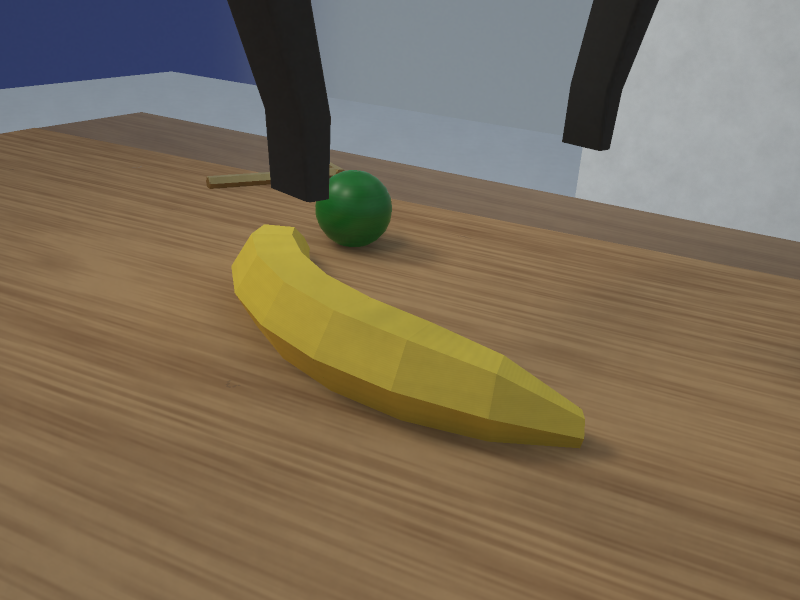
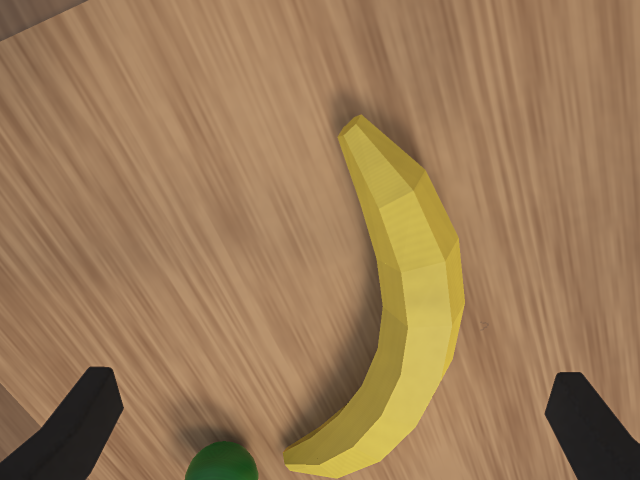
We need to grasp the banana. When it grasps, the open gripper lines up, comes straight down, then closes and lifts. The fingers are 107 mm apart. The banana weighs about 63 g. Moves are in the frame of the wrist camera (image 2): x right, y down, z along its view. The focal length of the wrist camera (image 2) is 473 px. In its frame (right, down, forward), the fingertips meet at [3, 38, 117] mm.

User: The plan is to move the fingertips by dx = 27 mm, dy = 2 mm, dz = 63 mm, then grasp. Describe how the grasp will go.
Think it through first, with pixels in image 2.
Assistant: Open fingertips: [259, 341] and [541, 344]
Their height above the table: 5 mm
Way in: clear.
The fingers overlap it by 19 mm from their tips.
Width at the pads: 29 mm
Once gripped, the pads press on it about 5° from head-on.
Weight: about 63 g
Center of mass: [390, 348], 9 mm horizontally from the middle of where it's gripped
The pads can hold that.
Answer: It's held firmly, and lifts cleanly.
